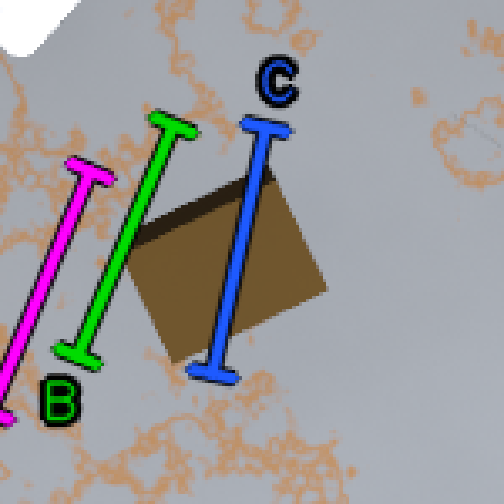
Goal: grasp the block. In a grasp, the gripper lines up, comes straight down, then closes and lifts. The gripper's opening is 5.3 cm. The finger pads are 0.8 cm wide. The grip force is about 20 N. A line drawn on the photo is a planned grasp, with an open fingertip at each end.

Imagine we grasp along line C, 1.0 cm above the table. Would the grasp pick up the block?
Yes.
